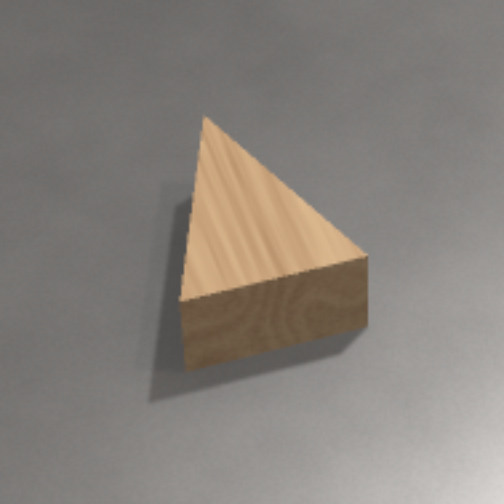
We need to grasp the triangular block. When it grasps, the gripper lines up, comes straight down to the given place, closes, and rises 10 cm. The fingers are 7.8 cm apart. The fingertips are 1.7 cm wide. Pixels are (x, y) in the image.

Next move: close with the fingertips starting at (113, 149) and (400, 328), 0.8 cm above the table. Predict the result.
It's held firmly, and lifts cleanly.
